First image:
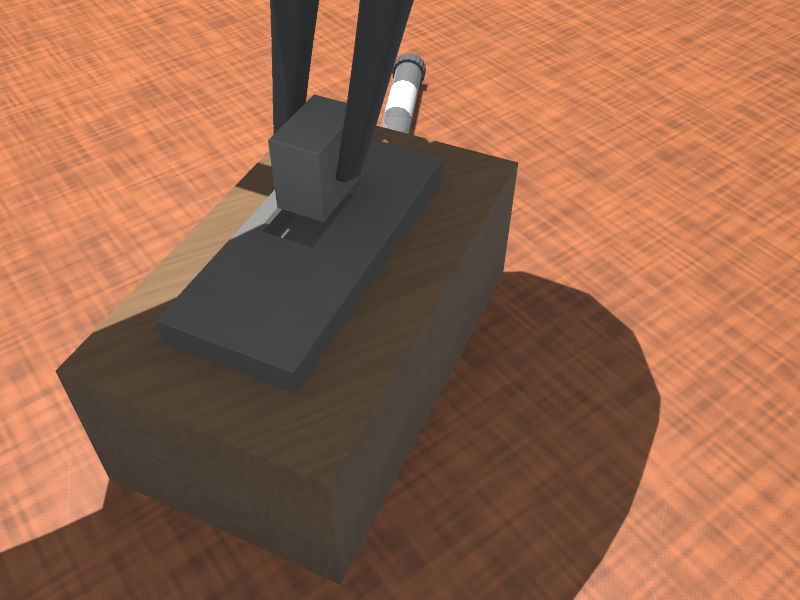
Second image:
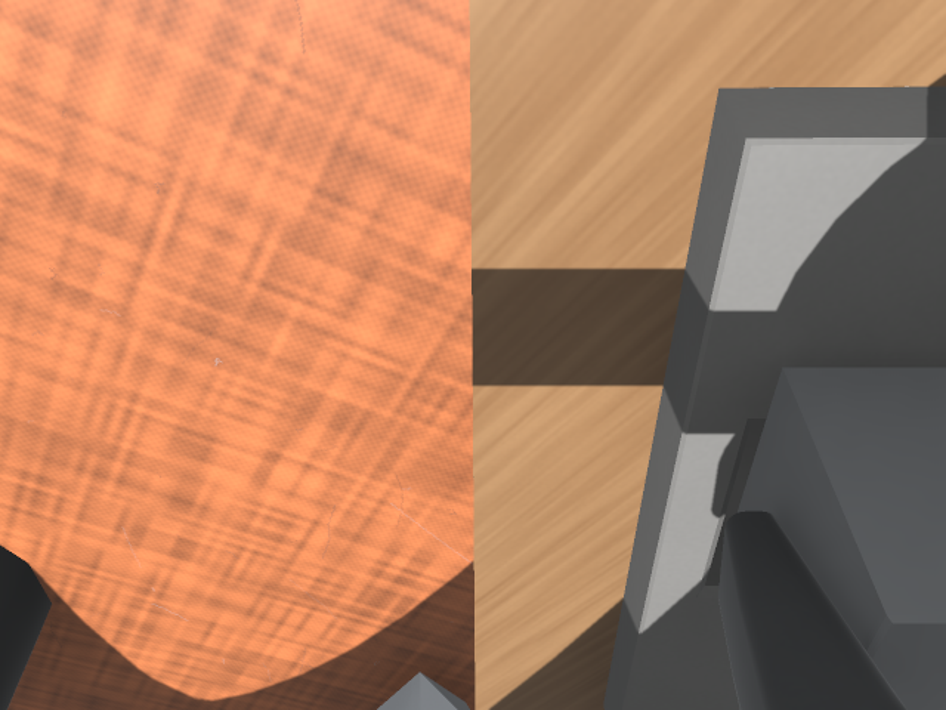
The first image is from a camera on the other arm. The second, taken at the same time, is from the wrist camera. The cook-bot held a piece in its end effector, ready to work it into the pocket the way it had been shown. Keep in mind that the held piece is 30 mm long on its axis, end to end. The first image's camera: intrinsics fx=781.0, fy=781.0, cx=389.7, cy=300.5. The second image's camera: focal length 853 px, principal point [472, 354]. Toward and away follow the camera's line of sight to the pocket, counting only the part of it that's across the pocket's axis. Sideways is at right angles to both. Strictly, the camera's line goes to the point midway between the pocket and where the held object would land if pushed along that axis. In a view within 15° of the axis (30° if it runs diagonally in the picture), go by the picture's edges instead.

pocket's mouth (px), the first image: [308, 210]
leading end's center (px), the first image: [321, 191]
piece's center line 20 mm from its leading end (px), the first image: [317, 146]
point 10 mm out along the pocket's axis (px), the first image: [306, 188]
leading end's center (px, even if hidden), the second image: [832, 467]
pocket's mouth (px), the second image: [808, 517]
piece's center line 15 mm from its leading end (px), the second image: [879, 576]
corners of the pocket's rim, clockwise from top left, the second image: [755, 425], [933, 424], [852, 592], [706, 592]
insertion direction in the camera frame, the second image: [0.00, -0.65, 0.76]
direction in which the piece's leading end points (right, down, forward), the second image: [0.00, -0.65, 0.76]
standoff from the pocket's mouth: 1.3 mm
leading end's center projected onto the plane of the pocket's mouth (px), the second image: [829, 459]
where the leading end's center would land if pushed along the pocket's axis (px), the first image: [321, 193]
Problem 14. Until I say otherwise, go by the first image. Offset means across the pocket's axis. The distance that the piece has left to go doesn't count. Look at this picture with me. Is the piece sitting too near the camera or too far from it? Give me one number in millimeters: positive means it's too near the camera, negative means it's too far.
-9.1 mm
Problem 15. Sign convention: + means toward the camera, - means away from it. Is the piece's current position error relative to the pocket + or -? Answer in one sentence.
The error is -.
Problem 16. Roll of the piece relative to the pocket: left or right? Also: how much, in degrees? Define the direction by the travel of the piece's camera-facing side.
0°
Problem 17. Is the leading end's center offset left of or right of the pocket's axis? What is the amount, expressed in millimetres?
5.4 mm right
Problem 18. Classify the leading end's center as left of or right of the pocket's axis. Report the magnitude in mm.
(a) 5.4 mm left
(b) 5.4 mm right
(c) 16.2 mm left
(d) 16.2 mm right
b
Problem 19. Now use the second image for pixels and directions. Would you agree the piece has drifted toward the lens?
Yes
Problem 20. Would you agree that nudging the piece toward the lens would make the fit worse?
Yes
